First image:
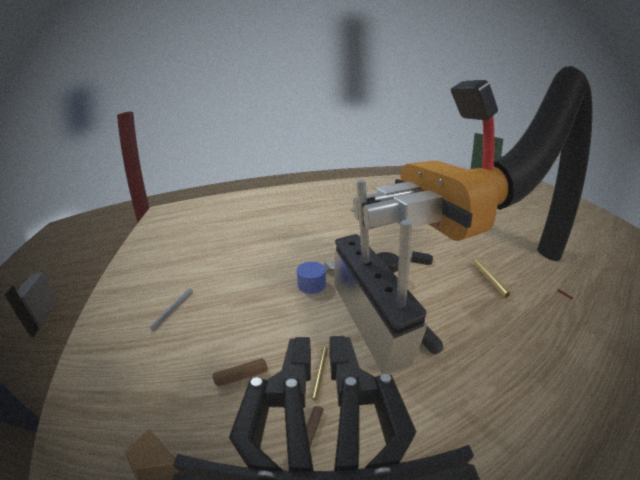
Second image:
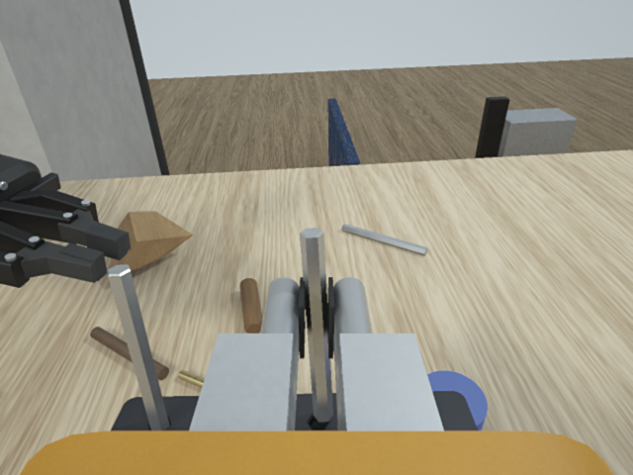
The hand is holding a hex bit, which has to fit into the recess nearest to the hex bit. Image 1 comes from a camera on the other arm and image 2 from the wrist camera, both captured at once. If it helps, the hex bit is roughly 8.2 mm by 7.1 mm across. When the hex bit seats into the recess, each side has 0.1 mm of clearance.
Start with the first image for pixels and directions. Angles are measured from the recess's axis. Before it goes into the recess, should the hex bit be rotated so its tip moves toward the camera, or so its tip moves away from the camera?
It should be rotated so its tip moves toward the camera.
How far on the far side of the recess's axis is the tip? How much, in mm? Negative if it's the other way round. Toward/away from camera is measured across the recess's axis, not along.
1.3
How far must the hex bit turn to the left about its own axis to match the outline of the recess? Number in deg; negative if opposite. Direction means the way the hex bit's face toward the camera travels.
0
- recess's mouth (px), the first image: [368, 263]
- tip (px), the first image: [365, 261]
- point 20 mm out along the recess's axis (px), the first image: [367, 246]
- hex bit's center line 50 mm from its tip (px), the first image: [363, 217]
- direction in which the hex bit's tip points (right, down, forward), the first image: [0.13, 0.85, 0.51]
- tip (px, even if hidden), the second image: [323, 415]
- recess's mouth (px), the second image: [318, 421]
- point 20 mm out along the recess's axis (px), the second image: [317, 385]
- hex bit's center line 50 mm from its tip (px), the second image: [317, 317]
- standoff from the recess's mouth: 1.4 mm
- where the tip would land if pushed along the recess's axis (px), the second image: [323, 418]
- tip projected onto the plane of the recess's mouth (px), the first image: [365, 262]
